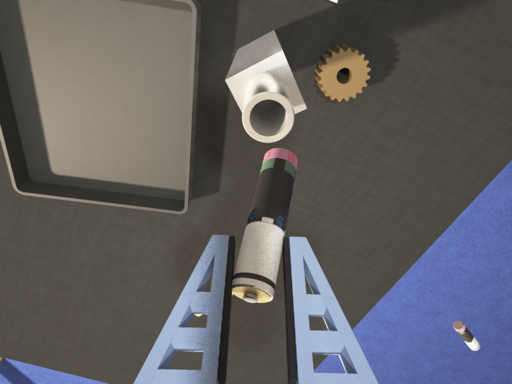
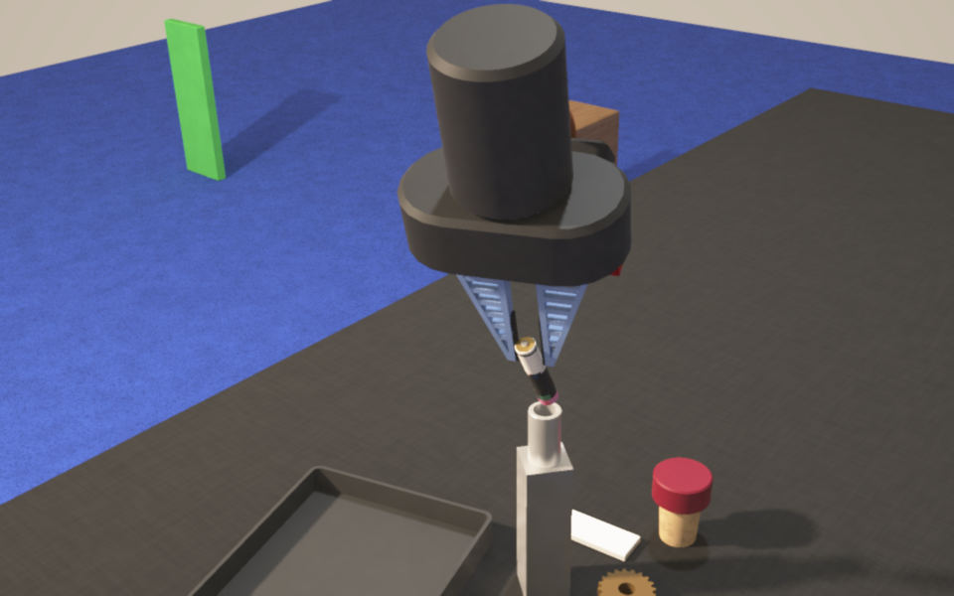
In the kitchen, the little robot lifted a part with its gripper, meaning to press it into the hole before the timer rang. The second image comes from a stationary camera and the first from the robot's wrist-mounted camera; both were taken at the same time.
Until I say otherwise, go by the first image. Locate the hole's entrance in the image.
[268, 118]
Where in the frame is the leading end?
[281, 159]
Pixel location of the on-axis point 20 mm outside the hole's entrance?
[269, 140]
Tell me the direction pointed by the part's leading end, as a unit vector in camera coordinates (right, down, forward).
[0.21, -0.79, 0.58]
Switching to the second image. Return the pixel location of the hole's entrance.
[545, 409]
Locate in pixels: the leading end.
[548, 397]
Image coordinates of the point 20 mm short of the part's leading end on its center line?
[538, 374]
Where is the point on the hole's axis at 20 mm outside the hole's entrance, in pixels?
[545, 377]
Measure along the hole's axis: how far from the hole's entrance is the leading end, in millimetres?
14 mm
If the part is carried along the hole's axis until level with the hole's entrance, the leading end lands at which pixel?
[548, 419]
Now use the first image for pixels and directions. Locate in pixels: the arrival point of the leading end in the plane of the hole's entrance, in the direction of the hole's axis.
[279, 142]
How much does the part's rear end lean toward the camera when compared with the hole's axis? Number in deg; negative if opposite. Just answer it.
-21
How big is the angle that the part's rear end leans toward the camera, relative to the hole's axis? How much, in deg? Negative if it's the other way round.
-21
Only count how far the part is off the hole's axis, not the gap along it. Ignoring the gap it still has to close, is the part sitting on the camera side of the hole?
No
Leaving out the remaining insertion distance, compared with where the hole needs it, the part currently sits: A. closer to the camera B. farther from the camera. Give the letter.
B
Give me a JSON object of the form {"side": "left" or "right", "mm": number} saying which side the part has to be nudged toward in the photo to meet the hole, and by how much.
{"side": "left", "mm": 3}
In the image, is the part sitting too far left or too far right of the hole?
Right
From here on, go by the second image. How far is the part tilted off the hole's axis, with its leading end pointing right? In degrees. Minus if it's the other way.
16
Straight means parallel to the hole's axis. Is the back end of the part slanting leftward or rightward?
It slants leftward.
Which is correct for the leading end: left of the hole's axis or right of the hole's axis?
right
